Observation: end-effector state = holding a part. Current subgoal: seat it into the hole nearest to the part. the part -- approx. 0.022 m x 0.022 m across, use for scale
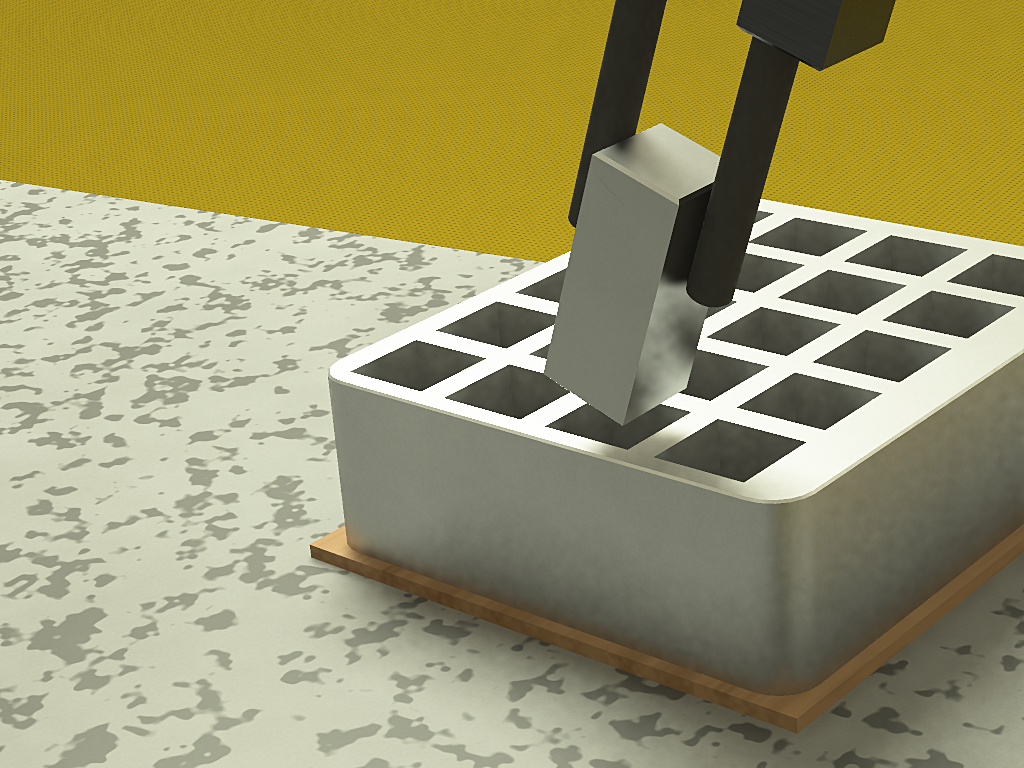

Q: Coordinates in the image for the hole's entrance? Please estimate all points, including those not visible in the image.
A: [618, 419]

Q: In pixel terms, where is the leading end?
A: [614, 383]

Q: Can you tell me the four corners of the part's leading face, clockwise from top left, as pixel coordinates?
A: [547, 377], [607, 343], [680, 390], [621, 425]

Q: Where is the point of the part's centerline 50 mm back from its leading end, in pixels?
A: [663, 184]

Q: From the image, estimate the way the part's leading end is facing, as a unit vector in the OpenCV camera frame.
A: [-0.17, 0.79, 0.59]

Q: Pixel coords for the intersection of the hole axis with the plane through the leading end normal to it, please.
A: [615, 372]

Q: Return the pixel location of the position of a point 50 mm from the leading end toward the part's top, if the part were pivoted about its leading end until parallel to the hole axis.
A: [601, 158]

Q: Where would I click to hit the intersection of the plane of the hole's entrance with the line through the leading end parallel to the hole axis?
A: [617, 430]

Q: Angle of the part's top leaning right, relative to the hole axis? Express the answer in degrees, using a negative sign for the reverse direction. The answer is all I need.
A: +14.1

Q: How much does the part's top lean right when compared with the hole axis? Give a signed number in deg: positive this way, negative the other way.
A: +14.1

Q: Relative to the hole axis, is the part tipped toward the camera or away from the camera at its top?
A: Toward

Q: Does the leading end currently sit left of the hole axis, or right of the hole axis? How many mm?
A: 0 mm

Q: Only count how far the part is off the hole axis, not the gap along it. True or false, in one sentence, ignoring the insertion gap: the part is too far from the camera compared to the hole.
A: False, it is not too far from the camera.

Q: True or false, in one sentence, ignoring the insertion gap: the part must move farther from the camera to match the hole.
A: True, it must move farther from the camera.
